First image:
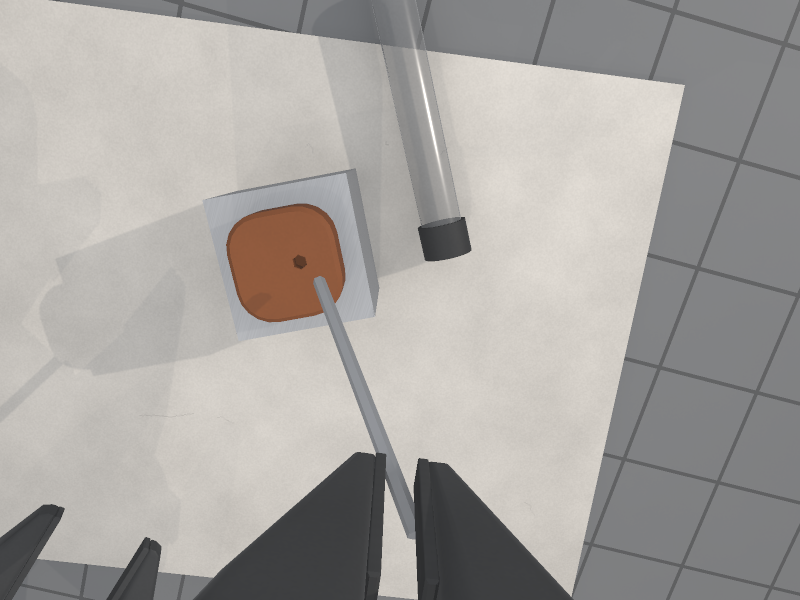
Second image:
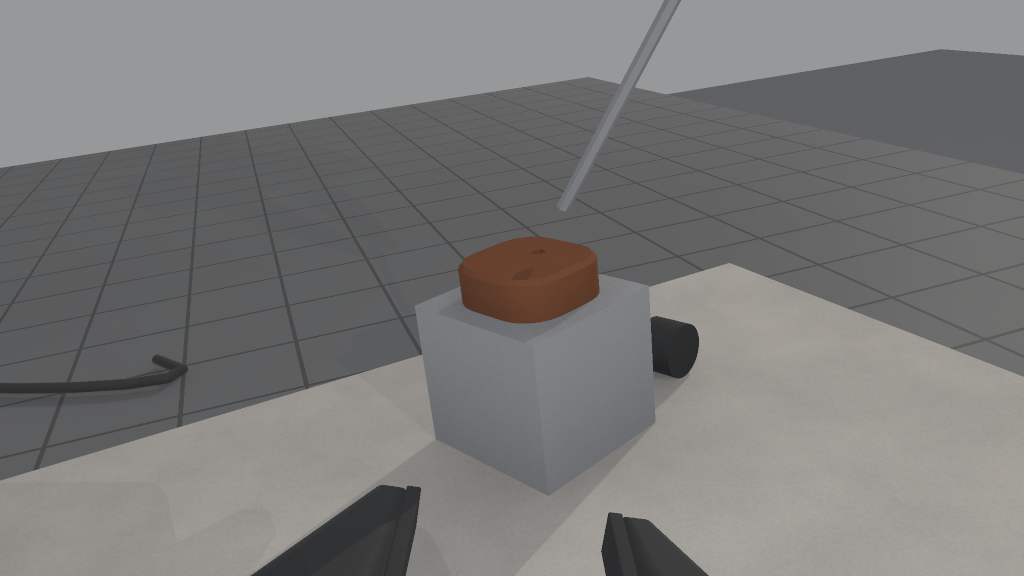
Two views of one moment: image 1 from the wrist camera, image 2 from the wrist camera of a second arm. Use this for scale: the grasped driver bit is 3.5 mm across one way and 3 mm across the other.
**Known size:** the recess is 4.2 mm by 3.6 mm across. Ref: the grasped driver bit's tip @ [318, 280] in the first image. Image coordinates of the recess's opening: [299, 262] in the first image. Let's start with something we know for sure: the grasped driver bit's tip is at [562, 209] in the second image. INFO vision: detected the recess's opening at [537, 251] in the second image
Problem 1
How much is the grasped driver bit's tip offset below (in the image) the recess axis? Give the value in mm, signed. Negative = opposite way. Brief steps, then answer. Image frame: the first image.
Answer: Leading end at [318, 280], recess at [299, 262]
Gap along the axis ≈ 10.5 mm
Pushed straight in, it lands at [323, 272]
Its miss has a component of 10.8 px down in the image
Scale that way ≈ 3.44 px/mm
Offset = 10.8 / 3.44 = 3.1 mm
=> 3.1
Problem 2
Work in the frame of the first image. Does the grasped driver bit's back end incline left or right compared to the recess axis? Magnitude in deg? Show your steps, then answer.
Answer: Leading end at [318, 280]
50 mm back along its center line: [371, 418]
If it were straight, that would be at [285, 334]
The difference has a component of 79.0 px right
At about 4.95 px/mm, that's 79.0 / 4.95 = 16.0 mm
Its back end leans asin(16.0 / 50) = 19° that way, so its leading end points left
=> 19° right
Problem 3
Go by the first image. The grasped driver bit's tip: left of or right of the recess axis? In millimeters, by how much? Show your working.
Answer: Leading end at [318, 280], recess at [299, 262]
Gap along the axis ≈ 10.5 mm
Pushed straight in, it lands at [323, 272]
Its miss has a component of 23.7 px right
Scale that way ≈ 3.5 px/mm
Offset = 23.7 / 3.5 = 6.8 mm
=> 6.8 mm right
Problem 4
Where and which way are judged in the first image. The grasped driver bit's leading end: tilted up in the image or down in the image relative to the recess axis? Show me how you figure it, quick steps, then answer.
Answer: Leading end at [318, 280]
50 mm back along its center line: [371, 418]
If it were straight, that would be at [285, 334]
The difference has a component of 97.2 px down in the image
At about 4.66 px/mm, that's 97.2 / 4.66 = 20.9 mm
Its back end leans asin(20.9 / 50) = 25° that way, so its leading end points up in the image
=> up
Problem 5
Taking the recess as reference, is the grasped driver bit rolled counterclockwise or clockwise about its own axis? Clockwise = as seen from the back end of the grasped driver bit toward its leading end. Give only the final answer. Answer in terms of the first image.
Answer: clockwise
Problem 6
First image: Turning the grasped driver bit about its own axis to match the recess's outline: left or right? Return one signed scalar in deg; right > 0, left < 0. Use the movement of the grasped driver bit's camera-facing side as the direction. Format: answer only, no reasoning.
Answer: -19
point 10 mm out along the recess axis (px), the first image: [293, 268]
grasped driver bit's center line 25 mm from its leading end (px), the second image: [606, 125]
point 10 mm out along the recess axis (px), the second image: [534, 215]
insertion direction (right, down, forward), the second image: [0.10, 0.93, 0.36]
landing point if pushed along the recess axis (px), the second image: [565, 247]
